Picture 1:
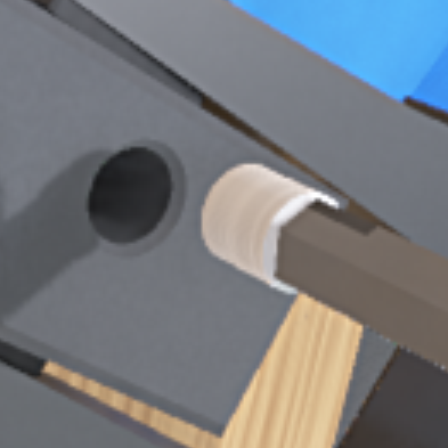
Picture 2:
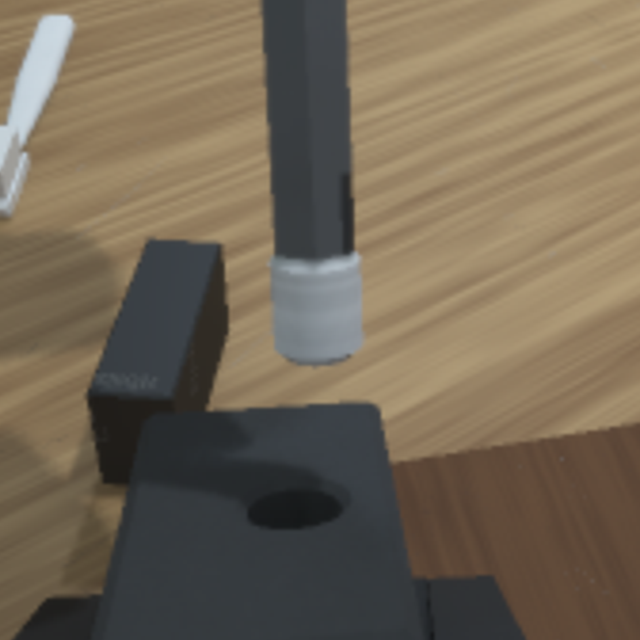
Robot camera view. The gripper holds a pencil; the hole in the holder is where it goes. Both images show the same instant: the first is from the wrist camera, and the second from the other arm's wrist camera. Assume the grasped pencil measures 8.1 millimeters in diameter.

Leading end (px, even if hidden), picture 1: (234, 208)
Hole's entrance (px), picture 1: (136, 199)
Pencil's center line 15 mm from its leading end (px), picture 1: (352, 267)
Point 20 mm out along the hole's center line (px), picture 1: (277, 272)
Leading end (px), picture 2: (319, 354)
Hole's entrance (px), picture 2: (294, 501)
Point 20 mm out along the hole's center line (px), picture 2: (283, 297)
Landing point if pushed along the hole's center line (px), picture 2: (325, 491)
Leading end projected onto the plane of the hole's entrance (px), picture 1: (139, 161)
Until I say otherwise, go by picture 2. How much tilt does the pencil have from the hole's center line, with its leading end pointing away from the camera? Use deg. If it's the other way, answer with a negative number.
0
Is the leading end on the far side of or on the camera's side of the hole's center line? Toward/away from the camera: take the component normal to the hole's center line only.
Far side
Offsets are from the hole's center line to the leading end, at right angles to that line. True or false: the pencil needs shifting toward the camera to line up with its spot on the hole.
True
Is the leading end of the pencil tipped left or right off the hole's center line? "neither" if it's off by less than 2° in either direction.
neither
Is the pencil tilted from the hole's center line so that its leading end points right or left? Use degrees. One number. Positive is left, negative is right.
0
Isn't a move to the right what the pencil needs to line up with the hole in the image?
No
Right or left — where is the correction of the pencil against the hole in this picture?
Left
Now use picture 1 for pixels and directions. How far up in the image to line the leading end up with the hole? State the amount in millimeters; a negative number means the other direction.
-3
